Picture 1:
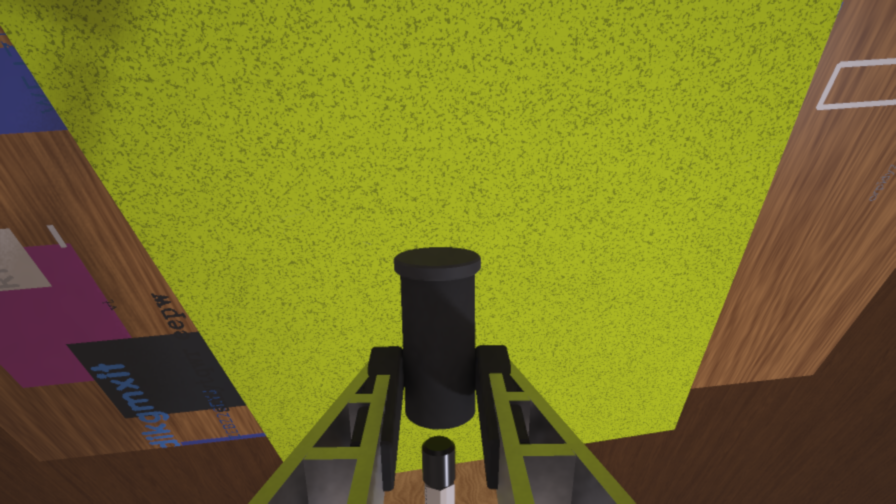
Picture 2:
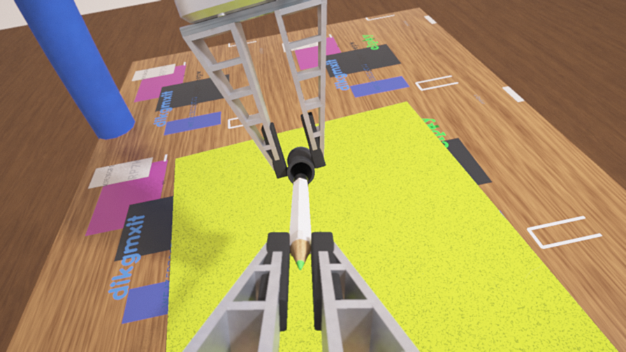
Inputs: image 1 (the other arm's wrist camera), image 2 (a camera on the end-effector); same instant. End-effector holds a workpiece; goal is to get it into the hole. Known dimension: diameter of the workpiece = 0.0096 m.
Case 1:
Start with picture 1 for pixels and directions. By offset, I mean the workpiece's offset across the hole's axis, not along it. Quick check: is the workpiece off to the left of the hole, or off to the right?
It's off to the left.
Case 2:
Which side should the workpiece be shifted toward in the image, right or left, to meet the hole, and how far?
Right, 0.8 mm
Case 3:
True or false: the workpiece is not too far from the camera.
False
